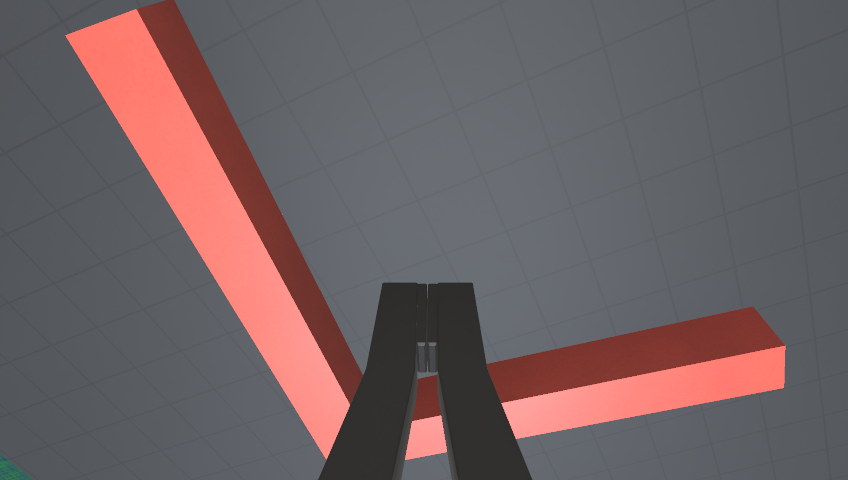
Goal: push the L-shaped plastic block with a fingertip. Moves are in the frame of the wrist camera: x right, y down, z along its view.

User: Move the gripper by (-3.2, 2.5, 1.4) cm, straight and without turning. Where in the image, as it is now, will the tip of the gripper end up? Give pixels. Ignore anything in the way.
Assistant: (312, 382)

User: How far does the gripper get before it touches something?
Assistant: About 1.8 cm
